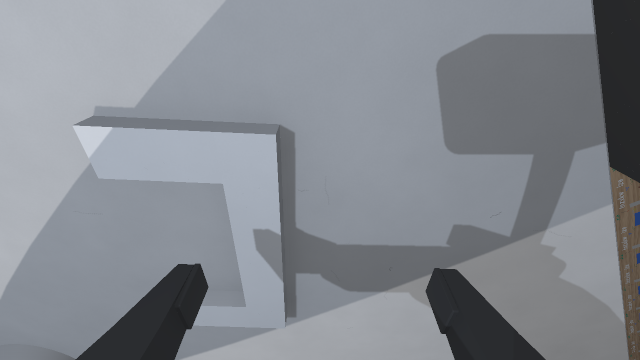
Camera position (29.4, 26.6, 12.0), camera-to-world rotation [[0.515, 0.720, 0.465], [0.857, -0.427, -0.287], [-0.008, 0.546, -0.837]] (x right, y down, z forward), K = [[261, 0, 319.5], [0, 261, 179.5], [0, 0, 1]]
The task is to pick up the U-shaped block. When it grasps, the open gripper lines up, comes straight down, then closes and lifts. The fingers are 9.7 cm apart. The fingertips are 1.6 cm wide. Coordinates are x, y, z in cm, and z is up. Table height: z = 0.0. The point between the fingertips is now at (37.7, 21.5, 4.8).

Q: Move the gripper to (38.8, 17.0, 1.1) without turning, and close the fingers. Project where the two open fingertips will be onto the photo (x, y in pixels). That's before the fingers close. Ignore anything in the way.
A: (187, 256) and (343, 259)

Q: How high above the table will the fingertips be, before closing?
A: 1.1 cm

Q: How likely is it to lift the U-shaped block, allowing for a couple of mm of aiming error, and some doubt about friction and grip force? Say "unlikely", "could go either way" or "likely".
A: could go either way
